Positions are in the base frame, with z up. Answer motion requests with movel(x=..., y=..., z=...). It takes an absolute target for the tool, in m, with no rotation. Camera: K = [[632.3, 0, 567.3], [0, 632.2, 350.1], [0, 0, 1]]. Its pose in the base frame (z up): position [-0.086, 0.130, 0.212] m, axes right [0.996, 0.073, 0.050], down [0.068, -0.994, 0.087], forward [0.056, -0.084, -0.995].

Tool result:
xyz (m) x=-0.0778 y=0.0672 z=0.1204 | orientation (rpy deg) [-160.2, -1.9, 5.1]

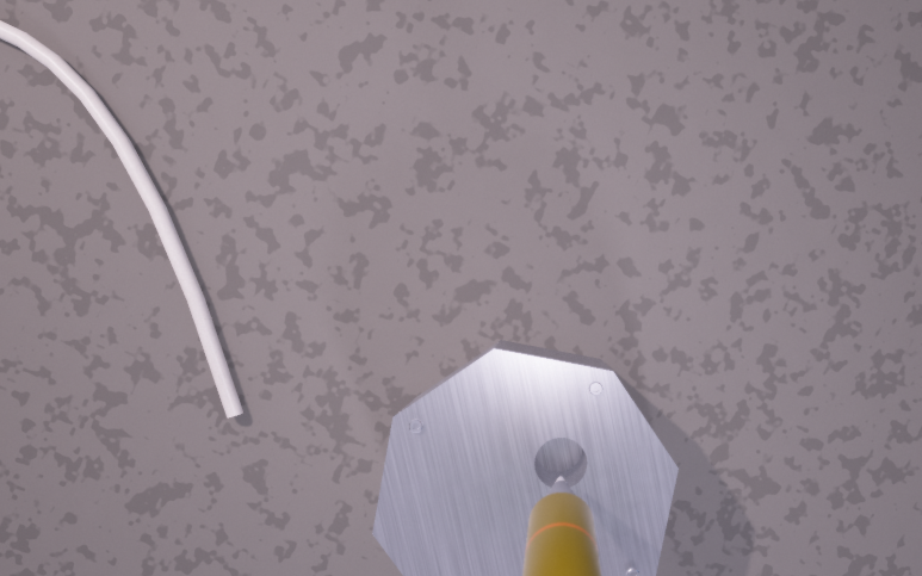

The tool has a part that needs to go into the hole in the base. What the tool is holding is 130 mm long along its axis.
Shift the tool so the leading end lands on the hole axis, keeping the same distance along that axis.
movel(x=-0.0776, y=0.0697, z=0.1204)

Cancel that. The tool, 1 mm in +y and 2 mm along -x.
movel(x=-0.0798, y=0.0682, z=0.1204)
